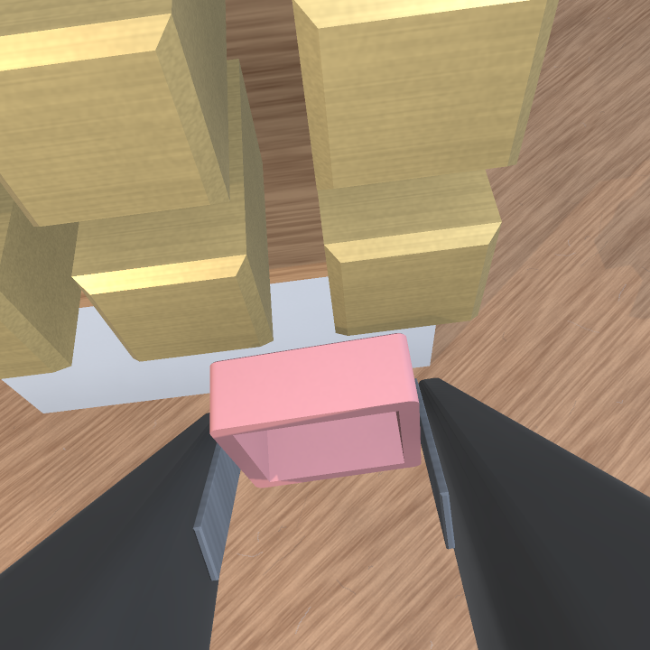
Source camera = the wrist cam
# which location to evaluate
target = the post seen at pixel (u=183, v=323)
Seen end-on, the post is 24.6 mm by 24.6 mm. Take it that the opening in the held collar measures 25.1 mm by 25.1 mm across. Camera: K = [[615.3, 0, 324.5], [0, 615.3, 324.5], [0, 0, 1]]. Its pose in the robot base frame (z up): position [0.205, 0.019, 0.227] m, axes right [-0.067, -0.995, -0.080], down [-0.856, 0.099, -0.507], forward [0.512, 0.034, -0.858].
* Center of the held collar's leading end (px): (320, 387)
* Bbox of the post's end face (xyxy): [90, 276, 260, 361]
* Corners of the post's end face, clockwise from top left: (90, 294), (235, 276), (260, 346), (139, 361)
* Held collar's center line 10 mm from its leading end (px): (326, 441)
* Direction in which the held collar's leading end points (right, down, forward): [-0.10, -0.85, 0.51]
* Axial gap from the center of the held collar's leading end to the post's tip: 4.8 mm
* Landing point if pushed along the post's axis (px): (318, 363)

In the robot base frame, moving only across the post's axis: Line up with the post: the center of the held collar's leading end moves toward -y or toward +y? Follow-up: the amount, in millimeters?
+y, 19.3 mm

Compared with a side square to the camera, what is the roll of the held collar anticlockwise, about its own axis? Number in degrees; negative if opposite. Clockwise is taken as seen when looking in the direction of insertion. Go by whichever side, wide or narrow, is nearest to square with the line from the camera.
6

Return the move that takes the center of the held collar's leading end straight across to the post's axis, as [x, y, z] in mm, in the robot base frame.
[-0.6, 19.3, 19.0]

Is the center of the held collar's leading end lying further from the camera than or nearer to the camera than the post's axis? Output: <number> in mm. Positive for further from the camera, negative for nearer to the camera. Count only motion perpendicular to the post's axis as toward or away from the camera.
15.8

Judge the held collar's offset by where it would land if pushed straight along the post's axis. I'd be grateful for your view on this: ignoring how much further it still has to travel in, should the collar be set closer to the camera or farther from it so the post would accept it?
closer

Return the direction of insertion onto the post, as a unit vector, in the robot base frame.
[1.00, 0.03, 0.00]

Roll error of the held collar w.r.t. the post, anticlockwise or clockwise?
Anticlockwise

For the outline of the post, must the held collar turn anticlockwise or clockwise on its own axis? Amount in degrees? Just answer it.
Clockwise, 4 deg
